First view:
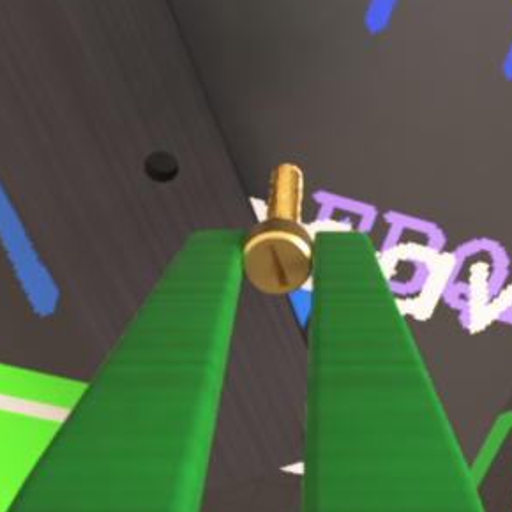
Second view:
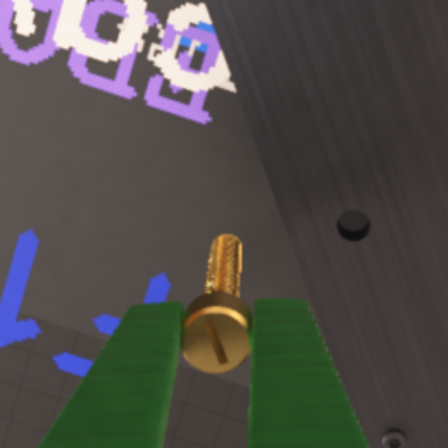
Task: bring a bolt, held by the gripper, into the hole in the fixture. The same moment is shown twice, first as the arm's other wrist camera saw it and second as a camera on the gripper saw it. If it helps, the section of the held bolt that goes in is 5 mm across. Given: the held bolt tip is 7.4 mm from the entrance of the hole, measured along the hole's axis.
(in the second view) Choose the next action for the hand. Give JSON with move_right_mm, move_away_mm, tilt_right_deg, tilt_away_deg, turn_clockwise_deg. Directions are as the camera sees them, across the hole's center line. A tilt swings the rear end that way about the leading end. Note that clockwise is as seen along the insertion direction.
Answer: {"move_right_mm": 20.3, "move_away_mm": -3.4, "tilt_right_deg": -4, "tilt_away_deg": 1, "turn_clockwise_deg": 0}
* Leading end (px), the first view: (287, 177)
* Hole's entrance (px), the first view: (161, 166)
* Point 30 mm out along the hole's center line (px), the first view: (140, 253)
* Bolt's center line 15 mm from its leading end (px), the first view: (282, 220)
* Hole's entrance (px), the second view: (353, 225)
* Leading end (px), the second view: (226, 247)
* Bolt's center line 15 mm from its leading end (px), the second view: (221, 292)
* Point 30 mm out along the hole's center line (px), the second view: (357, 317)
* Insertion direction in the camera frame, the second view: [0.05, -0.19, 0.98]
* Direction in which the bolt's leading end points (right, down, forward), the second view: [-0.03, -0.19, 0.98]
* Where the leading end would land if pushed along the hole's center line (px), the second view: (232, 228)
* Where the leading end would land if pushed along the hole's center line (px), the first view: (285, 160)
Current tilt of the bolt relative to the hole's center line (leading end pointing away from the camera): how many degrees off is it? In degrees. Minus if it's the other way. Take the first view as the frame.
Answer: -1
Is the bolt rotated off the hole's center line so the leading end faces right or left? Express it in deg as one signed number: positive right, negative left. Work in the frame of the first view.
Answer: 4
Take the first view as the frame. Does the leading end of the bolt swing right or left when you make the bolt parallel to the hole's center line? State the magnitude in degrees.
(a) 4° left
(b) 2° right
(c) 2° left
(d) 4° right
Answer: a
